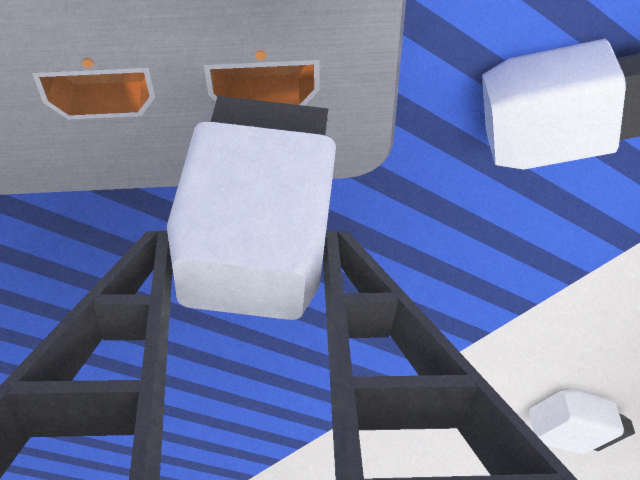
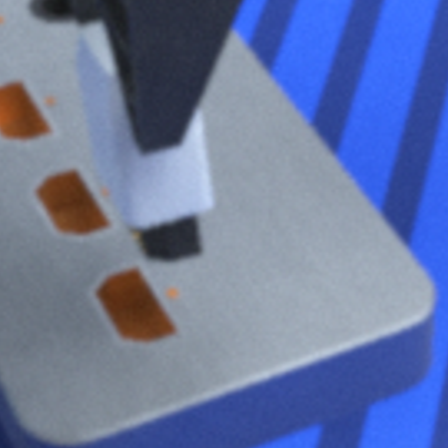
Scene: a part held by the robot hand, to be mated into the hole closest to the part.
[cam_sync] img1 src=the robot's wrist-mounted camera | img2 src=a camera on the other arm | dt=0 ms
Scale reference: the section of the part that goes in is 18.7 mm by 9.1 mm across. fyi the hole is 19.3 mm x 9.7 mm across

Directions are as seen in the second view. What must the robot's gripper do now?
Tilt the part's tail end 2° right and 8° to the near side, pivoting on its tip. Twist it 4° counterclockwise, as seen from its tail end. Move the part 6.4 mm left. Then push it straight in.
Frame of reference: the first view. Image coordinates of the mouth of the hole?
(263, 87)
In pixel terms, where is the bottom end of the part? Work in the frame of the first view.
(272, 120)
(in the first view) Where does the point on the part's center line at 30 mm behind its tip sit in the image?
(245, 259)
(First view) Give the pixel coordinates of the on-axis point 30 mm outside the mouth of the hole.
(265, 206)
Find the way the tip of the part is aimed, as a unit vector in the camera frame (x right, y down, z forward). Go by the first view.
[0.10, -0.78, 0.62]
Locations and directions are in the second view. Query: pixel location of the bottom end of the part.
(160, 234)
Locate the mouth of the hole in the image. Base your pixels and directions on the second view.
(132, 307)
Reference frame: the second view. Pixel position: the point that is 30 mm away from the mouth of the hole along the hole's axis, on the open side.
(114, 174)
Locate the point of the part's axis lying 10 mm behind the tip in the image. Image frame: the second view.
(152, 184)
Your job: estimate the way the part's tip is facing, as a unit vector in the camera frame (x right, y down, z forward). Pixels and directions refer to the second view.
[0.04, 0.74, 0.67]
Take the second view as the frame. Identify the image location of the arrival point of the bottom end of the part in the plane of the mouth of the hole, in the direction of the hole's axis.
(168, 302)
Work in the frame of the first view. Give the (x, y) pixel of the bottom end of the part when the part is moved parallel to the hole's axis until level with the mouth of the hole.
(271, 60)
